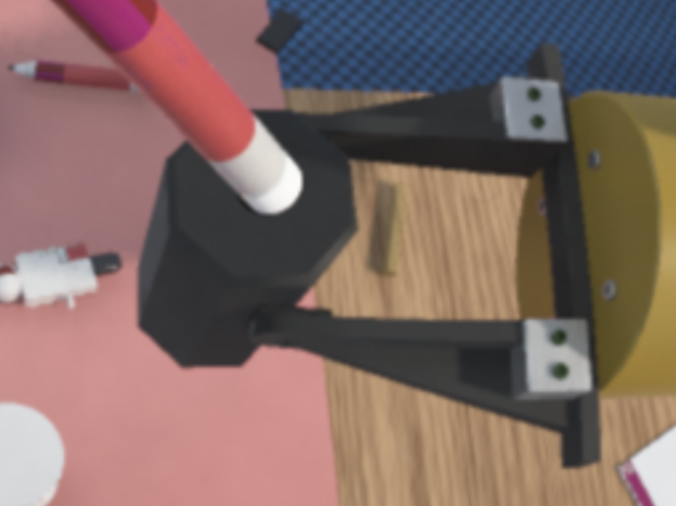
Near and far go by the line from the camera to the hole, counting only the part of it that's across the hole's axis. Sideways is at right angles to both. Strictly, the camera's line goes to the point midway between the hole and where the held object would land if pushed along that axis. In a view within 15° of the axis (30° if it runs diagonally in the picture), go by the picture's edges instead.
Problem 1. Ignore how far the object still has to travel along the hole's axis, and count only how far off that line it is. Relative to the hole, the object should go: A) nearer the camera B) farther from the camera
B
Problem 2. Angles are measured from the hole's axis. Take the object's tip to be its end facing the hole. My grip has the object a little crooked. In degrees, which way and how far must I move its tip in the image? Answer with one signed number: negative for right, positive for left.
32°
